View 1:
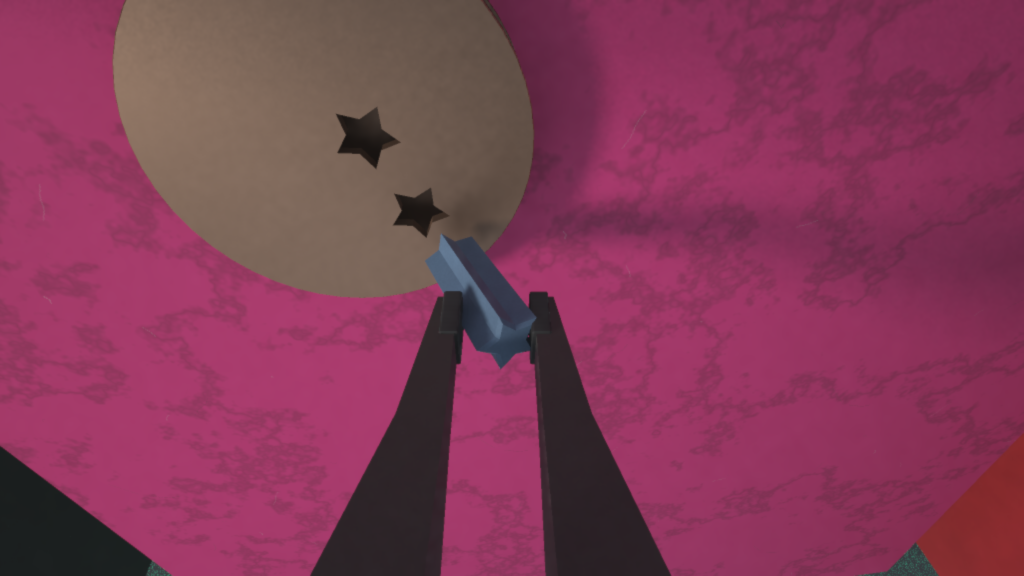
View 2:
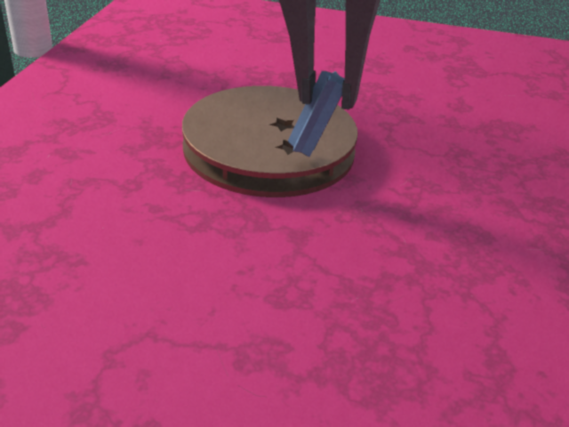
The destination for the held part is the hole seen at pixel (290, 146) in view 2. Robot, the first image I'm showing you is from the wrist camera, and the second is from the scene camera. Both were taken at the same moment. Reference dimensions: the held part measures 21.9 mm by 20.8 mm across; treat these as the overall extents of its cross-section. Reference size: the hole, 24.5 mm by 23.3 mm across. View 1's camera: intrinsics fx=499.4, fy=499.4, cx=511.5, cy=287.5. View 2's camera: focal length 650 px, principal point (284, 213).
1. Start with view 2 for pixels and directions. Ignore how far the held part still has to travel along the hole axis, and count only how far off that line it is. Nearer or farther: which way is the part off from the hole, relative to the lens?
Nearer

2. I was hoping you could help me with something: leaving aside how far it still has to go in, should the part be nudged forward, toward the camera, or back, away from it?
back

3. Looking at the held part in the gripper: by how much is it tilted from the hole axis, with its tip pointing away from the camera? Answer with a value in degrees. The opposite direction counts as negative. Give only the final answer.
-1.5

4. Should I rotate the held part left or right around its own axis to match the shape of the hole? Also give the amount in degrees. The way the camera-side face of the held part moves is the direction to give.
right, 26.5°

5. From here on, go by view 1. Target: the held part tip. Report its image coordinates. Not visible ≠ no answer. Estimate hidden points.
(450, 253)

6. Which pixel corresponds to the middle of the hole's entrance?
(419, 212)

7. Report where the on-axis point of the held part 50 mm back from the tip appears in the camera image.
(494, 319)

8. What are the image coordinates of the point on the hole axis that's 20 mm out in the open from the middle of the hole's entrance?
(416, 239)

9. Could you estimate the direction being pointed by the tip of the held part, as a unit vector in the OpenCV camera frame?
[-0.40, -0.50, 0.77]

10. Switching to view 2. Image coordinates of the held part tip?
(300, 149)

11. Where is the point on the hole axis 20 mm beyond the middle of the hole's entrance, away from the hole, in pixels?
(292, 124)

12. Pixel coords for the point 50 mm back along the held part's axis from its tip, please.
(328, 93)

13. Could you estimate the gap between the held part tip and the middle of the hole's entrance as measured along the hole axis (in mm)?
9.2 mm

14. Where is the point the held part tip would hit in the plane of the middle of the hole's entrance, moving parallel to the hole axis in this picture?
(299, 159)

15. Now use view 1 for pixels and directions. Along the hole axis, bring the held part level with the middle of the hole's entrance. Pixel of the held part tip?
(450, 241)

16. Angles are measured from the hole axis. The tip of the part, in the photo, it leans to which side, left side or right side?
left
